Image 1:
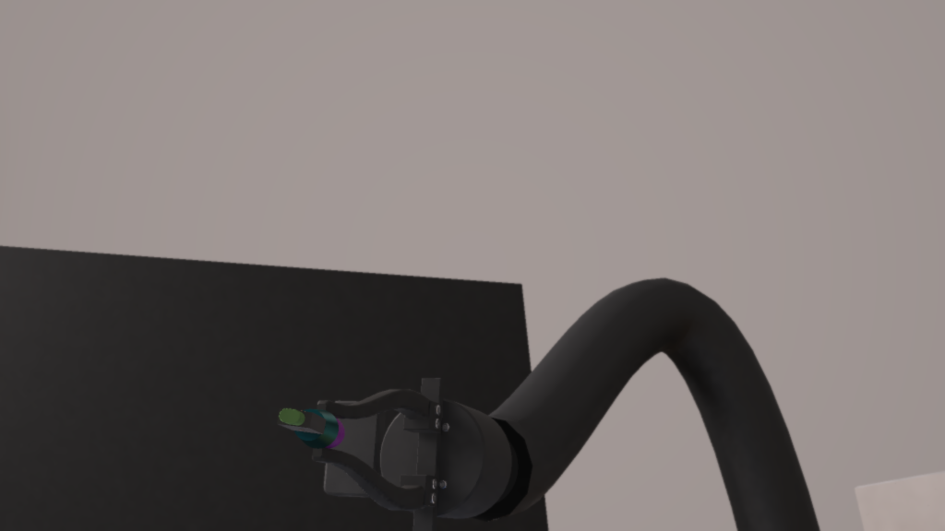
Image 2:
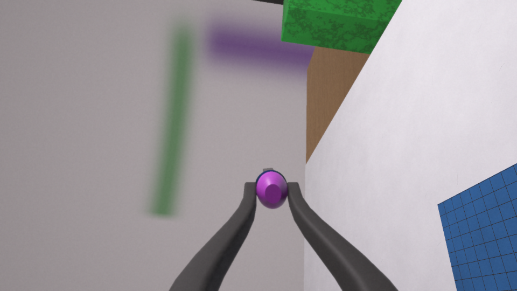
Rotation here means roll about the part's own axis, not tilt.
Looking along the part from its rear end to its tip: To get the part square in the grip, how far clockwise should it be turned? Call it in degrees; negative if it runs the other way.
6
